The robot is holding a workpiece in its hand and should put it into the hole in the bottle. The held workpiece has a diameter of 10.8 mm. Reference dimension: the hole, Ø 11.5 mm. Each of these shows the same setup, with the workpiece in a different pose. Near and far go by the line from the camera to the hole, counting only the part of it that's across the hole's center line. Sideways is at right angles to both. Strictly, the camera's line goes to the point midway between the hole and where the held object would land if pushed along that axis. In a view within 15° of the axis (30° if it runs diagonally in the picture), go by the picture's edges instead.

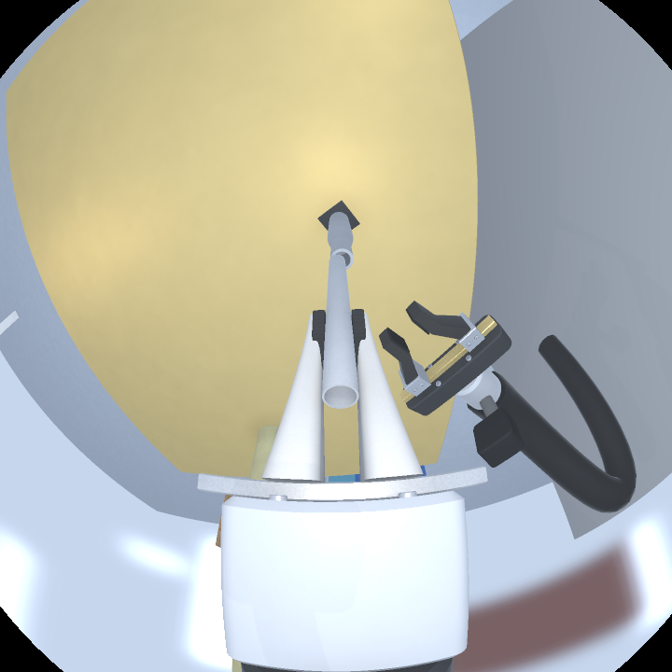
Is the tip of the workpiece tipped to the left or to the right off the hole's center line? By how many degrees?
0.0°
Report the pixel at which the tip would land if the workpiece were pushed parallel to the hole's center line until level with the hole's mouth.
[337, 261]
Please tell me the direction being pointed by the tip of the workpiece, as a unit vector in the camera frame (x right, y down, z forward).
[-0.01, -0.59, 0.81]
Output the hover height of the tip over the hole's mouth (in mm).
1.5 mm

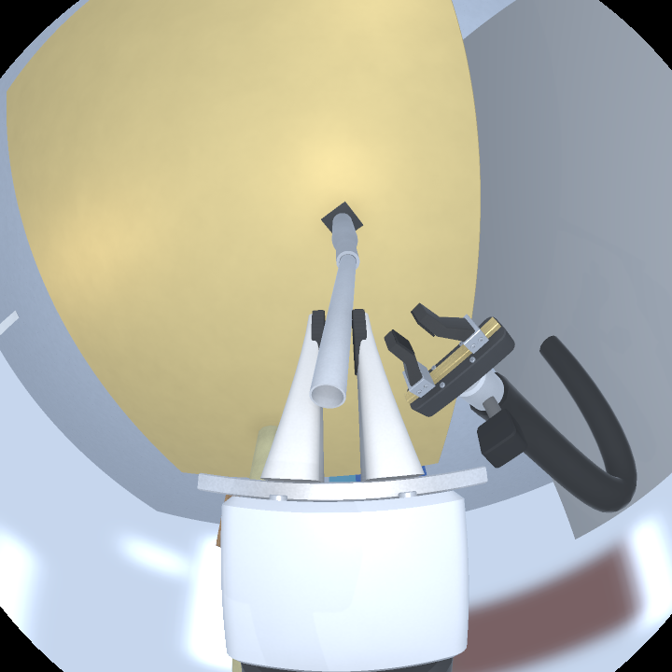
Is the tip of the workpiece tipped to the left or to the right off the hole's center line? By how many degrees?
Right, 5.3°
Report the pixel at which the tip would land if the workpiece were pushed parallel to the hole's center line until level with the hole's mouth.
[347, 261]
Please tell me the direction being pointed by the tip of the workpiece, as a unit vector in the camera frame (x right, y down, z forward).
[0.08, -0.59, 0.81]
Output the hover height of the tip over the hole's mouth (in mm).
1.2 mm

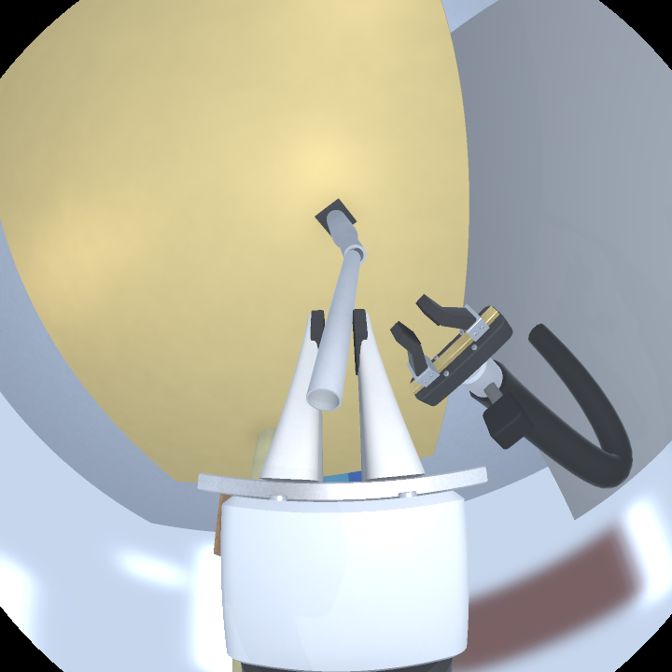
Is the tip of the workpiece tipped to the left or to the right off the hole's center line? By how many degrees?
Right, 11.9°
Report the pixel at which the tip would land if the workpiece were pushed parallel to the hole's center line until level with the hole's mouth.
[351, 255]
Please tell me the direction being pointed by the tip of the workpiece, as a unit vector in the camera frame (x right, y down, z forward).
[0.11, -0.62, 0.78]
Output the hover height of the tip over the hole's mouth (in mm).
4.9 mm

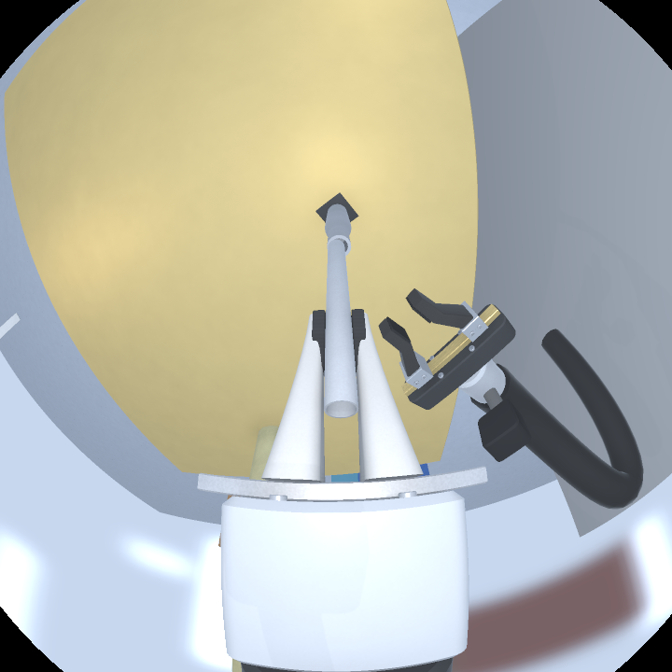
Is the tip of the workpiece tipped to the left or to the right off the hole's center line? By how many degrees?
Left, 0.1°
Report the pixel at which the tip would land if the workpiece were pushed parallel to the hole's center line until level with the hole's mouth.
[336, 246]
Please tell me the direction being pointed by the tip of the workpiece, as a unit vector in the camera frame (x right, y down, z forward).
[-0.02, -0.70, 0.71]
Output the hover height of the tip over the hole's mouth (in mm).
0.9 mm

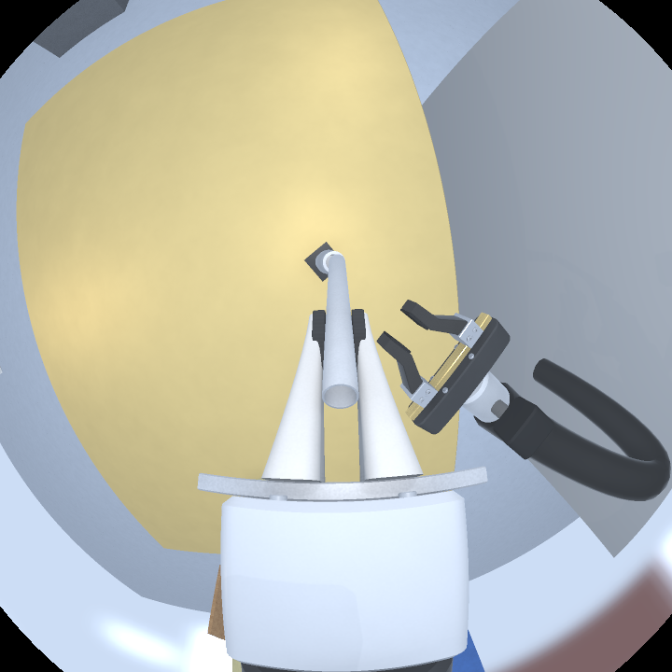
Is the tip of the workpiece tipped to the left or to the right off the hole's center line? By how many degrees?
Right, 4.5°
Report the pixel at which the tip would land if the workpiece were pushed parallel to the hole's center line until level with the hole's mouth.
[336, 261]
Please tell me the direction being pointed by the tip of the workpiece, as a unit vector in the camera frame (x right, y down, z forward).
[-0.01, -0.59, 0.81]
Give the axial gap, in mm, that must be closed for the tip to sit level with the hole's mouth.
Unclear from nearly end-on: about 5 to 25 mm. A look from the side would settle it.

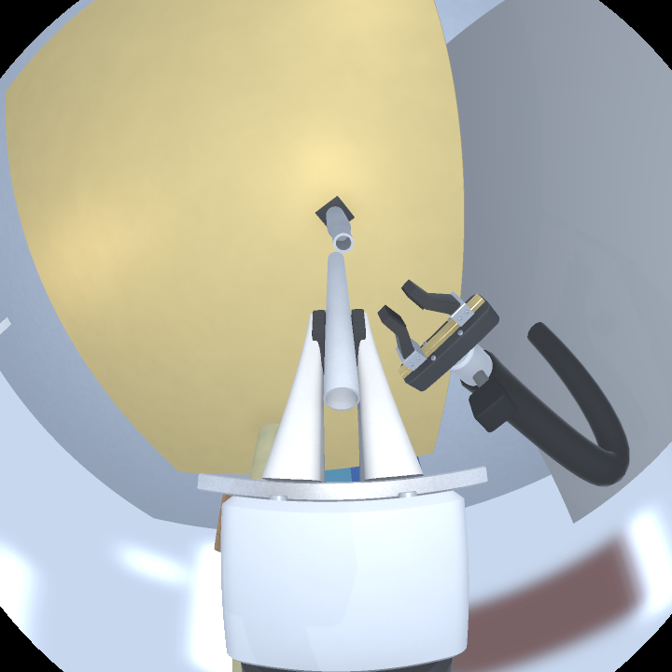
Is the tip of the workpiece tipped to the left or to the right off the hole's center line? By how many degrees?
Right, 2.2°
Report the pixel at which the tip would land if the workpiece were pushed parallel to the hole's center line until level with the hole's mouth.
[334, 248]
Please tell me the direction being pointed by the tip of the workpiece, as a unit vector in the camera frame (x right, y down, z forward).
[-0.02, -0.61, 0.79]
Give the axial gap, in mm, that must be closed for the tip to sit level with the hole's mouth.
Unclear from nearly end-on: about 23 to 45 mm. A look from the side would settle it.

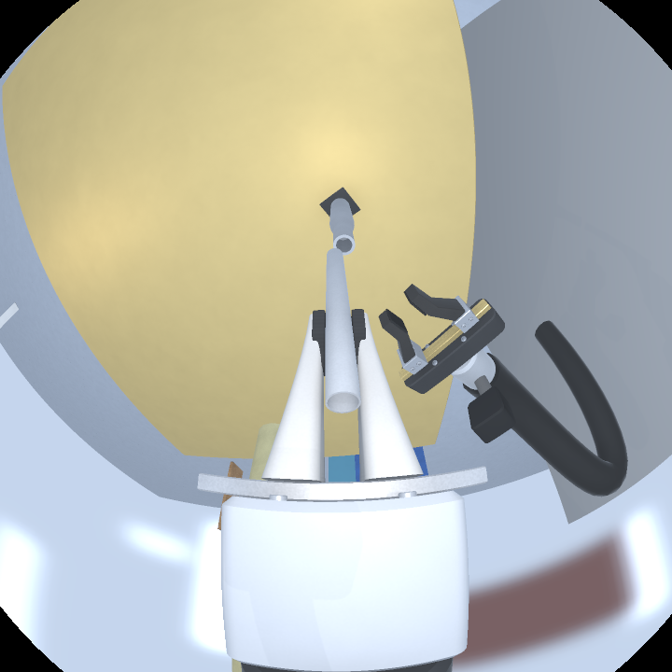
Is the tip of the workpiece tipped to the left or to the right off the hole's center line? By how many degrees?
Left, 1.1°
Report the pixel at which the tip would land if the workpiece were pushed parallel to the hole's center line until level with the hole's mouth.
[334, 247]
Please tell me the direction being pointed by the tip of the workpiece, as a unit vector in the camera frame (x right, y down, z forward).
[-0.03, -0.64, 0.77]
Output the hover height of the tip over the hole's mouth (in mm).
16.9 mm

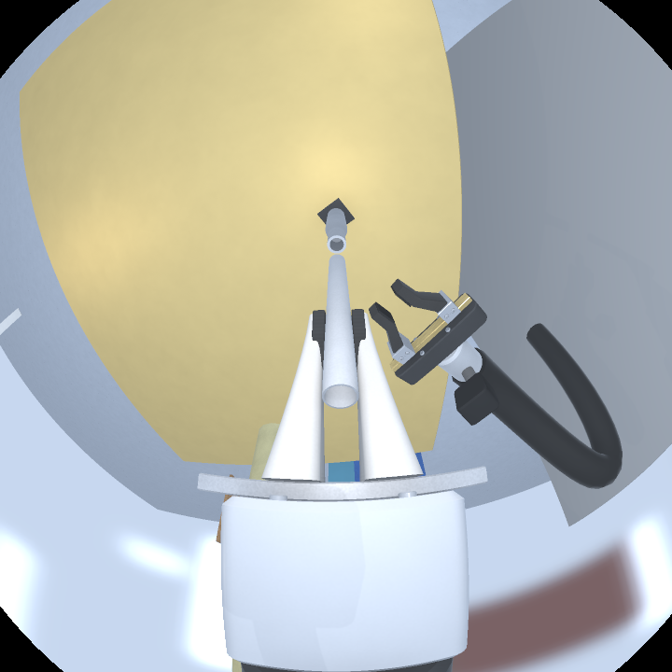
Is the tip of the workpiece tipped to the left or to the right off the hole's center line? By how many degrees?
0.0°
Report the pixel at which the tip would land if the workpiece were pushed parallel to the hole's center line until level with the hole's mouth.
[336, 244]
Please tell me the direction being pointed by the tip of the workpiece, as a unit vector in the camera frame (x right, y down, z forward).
[-0.01, -0.59, 0.81]
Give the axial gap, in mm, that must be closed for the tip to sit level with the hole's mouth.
Unclear at this size: about 41 to 64 mm. A closer look would settle it.
